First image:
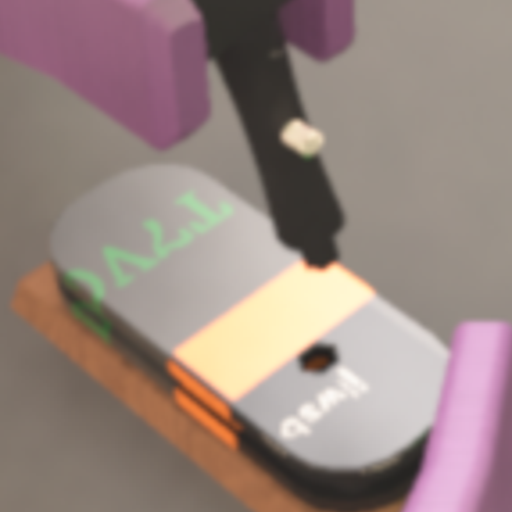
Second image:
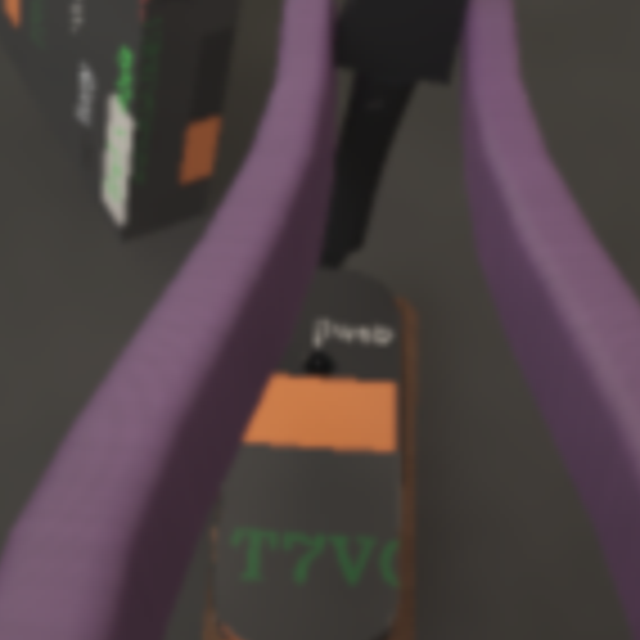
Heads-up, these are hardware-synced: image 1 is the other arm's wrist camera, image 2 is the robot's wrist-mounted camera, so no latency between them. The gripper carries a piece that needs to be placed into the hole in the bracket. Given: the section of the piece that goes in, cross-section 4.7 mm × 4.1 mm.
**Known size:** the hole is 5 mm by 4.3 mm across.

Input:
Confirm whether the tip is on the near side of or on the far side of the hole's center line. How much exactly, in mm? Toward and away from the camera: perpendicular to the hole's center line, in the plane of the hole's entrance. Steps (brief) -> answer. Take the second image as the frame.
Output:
The second image: tip at [329, 257], hole at [319, 363]
The first image: tip at [321, 257], hole at [318, 357]
Let g be the gap along the axis, d the offset away from the second image's camera, and s the offset to the right in the second image
s ≈ 0.3 mm
In the second image it looks 14.5 mm out along the axis: 0.54 g + 0.84 d = 14.5
In the first image it looks 11.0 mm out along the axis: 0.66 g - 0.62 d - 0.42 s = 11.0
Solving: g = 20.6 mm, d = 4.0 mm
Final answer: far side, 4.0 mm
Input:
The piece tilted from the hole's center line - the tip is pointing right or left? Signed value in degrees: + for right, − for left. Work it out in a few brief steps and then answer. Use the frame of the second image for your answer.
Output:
Tip at [329, 257]
30 mm back along its center line: [375, 108]
If it were straight, that would be at [339, 102]
The difference has a component of 35.8 px right
At about 8.58 px/mm, that's 35.8 / 8.58 = 4.2 mm
Its rear end leans asin(4.2 / 30) = 8° that way, so its tip points left
Final answer: -8
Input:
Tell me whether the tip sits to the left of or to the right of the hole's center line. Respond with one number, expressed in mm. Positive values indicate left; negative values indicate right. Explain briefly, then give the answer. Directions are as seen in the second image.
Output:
Tip at [329, 257], hole at [319, 363]
Gap along the axis ≈ 20.5 mm
Pushed straight in, it lands at [323, 341]
Its miss has a component of 2.3 px right
Scale that way ≈ 7.05 px/mm
Offset = 2.3 / 7.05 = 0.3 mm
Final answer: -0.3
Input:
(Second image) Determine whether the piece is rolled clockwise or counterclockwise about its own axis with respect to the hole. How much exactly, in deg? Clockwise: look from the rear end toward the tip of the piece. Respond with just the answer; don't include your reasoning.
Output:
counterclockwise, 1°
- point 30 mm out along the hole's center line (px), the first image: [291, 178]
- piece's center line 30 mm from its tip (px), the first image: [258, 73]
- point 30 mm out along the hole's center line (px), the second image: [328, 236]
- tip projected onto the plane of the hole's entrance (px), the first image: [338, 376]
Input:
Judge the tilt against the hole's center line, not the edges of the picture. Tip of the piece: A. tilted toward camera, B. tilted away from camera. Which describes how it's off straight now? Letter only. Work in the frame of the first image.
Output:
B
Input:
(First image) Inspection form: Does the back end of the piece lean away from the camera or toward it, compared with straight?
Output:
The back end leans 4° toward the camera.
